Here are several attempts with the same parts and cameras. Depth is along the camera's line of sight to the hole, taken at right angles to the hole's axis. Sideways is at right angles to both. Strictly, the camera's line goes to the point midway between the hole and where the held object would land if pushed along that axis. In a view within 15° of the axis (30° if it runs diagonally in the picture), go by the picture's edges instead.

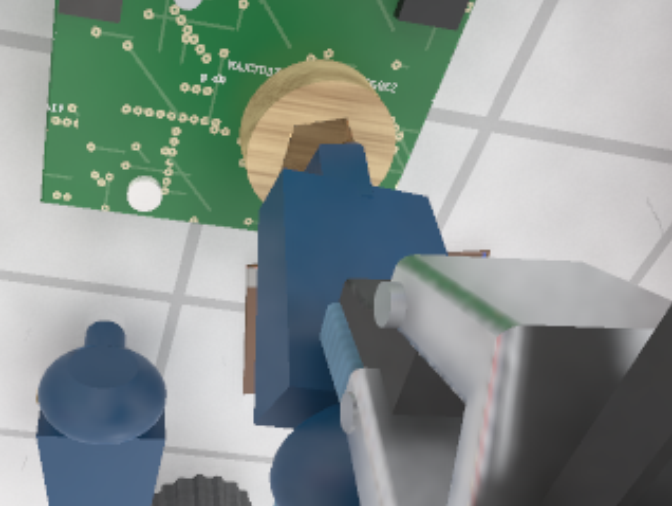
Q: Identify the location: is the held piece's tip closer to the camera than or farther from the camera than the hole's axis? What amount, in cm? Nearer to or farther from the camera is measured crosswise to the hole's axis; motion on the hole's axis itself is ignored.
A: farther, 0.16 cm
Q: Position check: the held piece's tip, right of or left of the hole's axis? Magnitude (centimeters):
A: right, 0.18 cm
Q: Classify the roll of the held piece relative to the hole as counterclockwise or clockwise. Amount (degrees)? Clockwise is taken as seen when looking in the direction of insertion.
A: clockwise, 4 degrees
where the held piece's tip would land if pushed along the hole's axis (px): (333, 157)

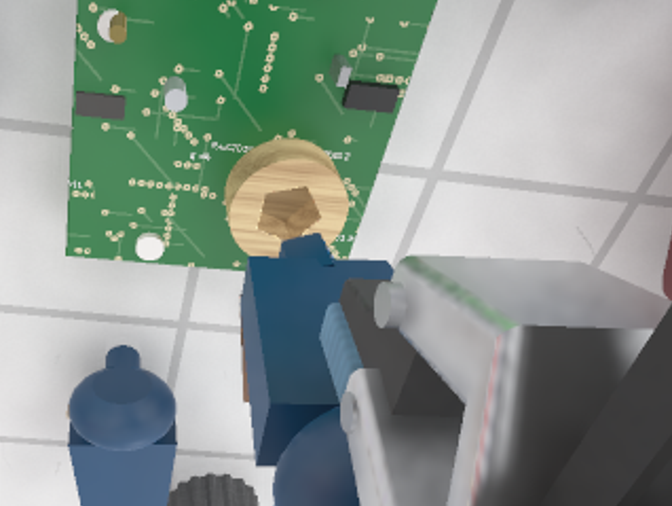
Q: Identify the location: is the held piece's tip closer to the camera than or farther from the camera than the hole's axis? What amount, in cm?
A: closer, 0.26 cm
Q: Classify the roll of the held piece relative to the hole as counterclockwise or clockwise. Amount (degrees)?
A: counterclockwise, 3 degrees
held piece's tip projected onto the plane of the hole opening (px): (285, 204)

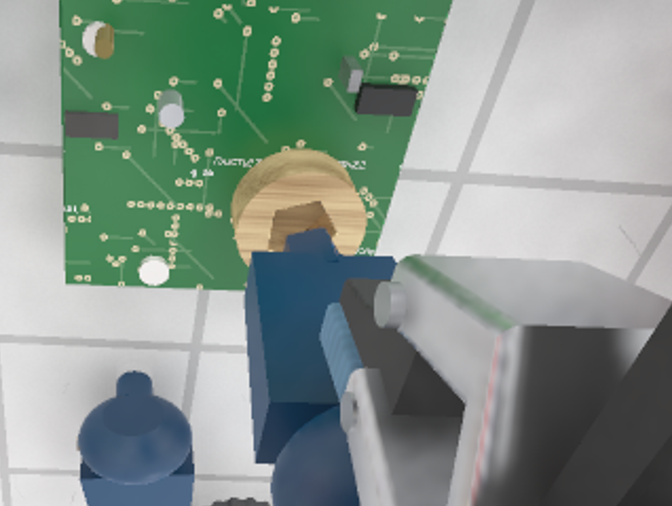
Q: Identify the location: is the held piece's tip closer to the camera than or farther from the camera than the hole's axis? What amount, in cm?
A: 0.00 cm
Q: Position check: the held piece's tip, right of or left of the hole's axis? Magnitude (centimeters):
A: 0.00 cm
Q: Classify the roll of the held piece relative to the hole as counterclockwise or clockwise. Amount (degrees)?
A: 0 degrees
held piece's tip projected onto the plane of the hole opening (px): (301, 231)

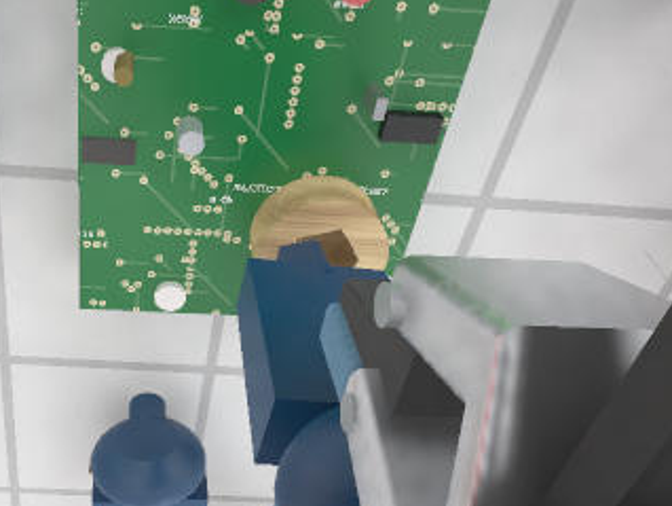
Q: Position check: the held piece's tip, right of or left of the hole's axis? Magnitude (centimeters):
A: left, 0.45 cm
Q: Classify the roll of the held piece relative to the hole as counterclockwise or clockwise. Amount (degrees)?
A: clockwise, 4 degrees
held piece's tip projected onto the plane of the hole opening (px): (297, 260)

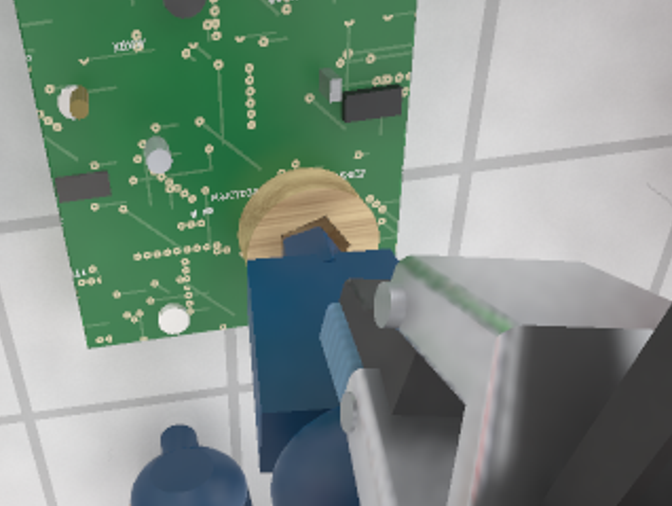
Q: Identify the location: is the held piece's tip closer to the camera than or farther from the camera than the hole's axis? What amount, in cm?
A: closer, 0.13 cm
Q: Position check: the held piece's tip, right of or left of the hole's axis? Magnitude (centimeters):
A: left, 0.09 cm
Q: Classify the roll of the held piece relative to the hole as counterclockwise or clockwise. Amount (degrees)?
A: clockwise, 2 degrees
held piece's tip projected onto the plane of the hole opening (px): (306, 248)

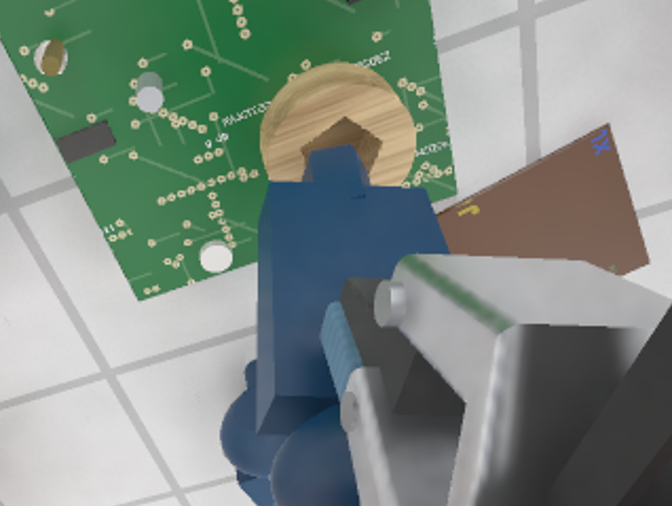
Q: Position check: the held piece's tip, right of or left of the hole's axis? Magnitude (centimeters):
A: left, 0.20 cm
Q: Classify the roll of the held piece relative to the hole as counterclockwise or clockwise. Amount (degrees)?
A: clockwise, 26 degrees
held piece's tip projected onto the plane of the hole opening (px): (329, 161)

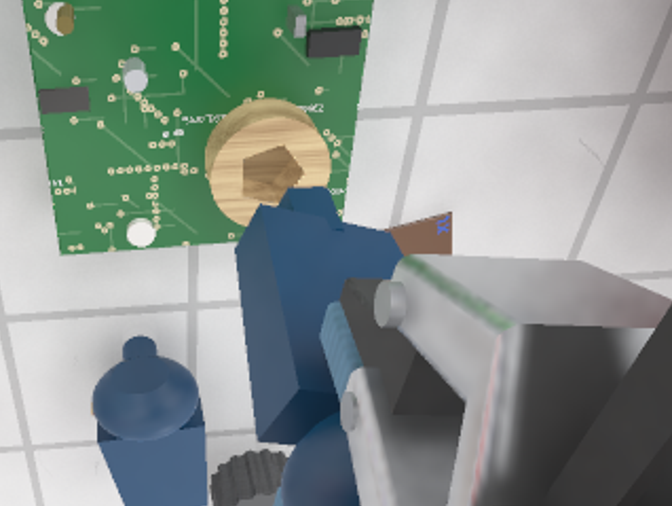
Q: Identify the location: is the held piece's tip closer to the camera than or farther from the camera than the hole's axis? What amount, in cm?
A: closer, 0.54 cm
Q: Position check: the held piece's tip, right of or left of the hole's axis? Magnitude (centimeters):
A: right, 0.30 cm
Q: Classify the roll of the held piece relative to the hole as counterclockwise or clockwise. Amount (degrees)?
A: clockwise, 20 degrees
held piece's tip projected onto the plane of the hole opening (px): (274, 149)

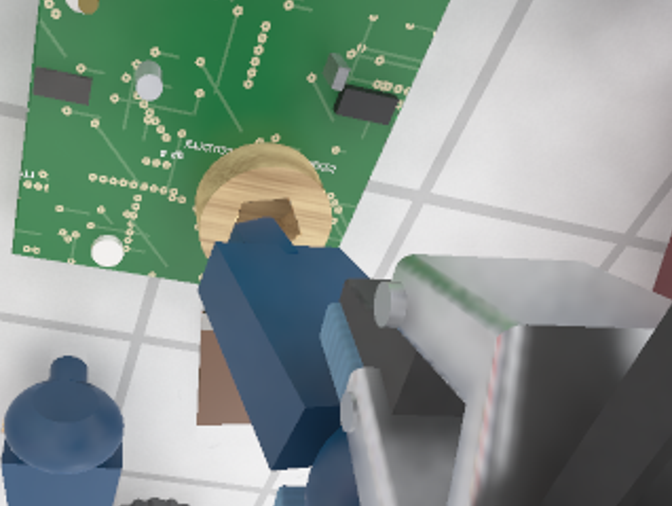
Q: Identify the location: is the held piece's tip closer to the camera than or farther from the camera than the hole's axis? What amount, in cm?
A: closer, 0.21 cm
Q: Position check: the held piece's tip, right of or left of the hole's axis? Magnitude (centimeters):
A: left, 0.36 cm
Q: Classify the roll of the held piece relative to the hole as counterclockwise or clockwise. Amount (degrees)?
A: clockwise, 2 degrees
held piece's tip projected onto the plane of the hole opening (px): (245, 224)
